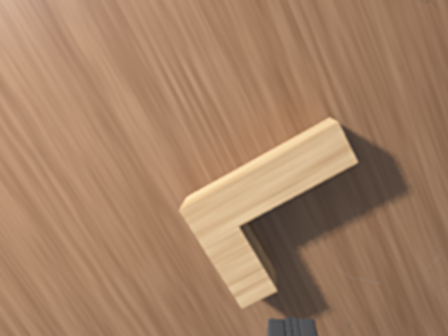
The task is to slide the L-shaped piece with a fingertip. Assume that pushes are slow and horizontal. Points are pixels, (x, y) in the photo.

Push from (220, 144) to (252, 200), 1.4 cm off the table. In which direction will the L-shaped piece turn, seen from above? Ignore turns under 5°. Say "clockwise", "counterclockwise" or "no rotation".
no rotation
